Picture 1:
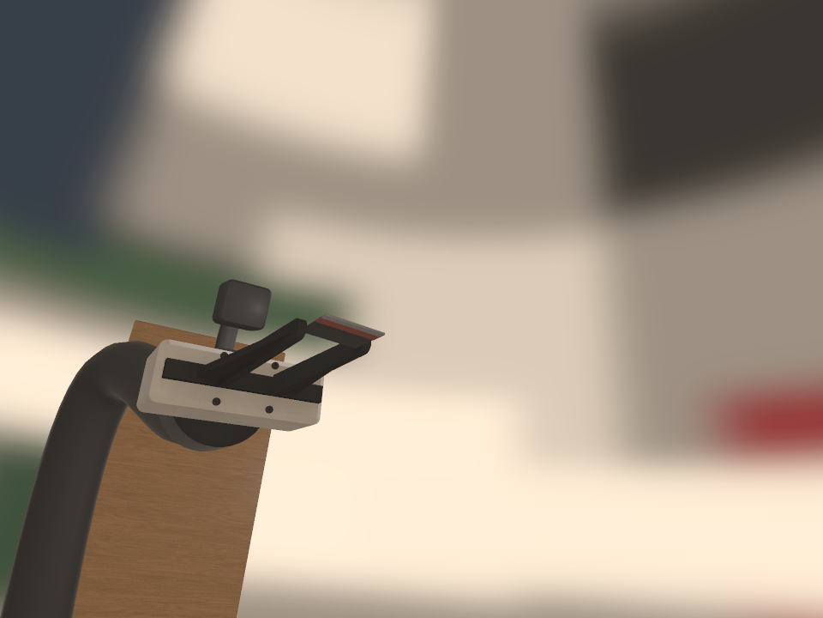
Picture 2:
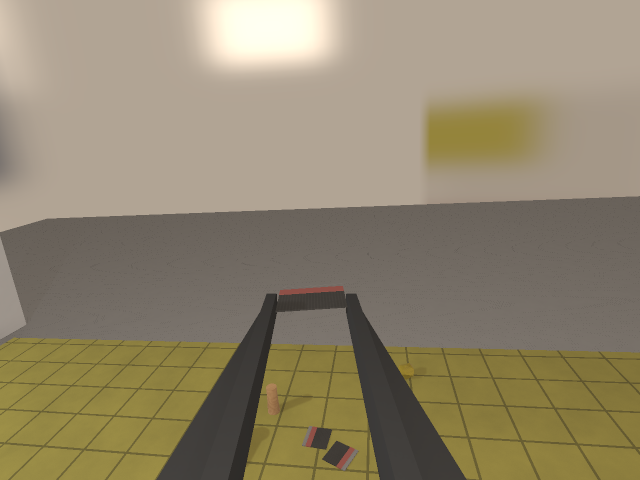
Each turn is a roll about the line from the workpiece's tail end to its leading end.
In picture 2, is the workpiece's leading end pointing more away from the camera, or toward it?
away
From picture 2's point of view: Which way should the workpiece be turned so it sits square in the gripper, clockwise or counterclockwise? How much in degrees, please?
clockwise, 4.1 degrees
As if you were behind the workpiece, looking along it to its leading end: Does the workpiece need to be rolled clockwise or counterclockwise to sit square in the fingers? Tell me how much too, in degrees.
clockwise, 4.1 degrees
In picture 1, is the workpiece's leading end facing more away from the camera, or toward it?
toward
